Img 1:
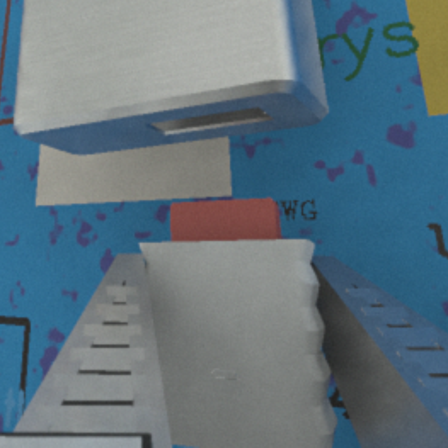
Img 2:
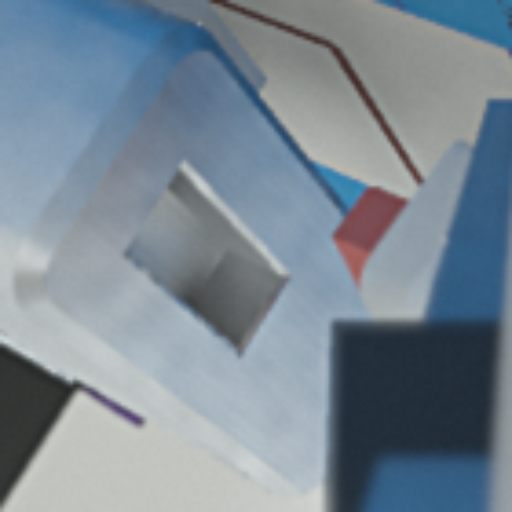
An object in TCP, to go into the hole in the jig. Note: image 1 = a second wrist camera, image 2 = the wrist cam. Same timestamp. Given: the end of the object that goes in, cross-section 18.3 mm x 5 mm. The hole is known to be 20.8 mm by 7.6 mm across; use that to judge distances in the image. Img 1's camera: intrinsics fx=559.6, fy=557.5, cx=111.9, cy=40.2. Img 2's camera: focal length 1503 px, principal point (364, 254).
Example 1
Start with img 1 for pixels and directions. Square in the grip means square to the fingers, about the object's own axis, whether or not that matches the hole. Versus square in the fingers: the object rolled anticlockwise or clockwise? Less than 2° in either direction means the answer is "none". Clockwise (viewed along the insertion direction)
Anticlockwise
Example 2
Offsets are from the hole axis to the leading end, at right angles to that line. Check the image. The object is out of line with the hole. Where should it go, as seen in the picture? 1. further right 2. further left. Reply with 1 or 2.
2
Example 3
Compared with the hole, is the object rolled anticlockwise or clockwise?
Clockwise
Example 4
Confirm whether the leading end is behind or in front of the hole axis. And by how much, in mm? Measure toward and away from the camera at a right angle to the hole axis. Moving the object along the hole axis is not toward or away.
5.1 mm behind
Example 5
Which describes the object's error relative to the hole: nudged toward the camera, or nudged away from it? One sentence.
It's nudged away from the camera.
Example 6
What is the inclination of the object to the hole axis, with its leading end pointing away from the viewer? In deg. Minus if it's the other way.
0
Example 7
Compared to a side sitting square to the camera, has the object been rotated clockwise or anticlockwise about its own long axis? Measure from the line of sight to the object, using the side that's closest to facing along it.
Anticlockwise
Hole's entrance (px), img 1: (207, 122)
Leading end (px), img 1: (223, 202)
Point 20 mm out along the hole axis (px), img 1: (214, 239)
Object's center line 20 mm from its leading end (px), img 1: (231, 327)
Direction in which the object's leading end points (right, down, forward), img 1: [0.01, -0.91, 0.41]
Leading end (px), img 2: (379, 272)
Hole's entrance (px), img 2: (214, 266)
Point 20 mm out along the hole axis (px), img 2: (412, 364)
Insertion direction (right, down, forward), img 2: [-0.79, -0.36, 0.49]
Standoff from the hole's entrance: 13.4 mm
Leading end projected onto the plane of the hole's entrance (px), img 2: (249, 212)
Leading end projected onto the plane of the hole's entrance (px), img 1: (218, 129)
